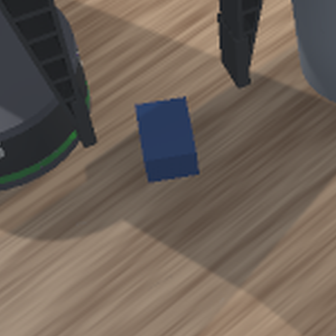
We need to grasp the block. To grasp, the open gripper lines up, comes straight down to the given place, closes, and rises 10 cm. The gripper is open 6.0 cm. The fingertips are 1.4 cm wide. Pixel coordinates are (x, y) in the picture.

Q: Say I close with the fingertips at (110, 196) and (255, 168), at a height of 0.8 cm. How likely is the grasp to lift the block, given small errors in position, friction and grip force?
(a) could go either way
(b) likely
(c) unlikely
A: a
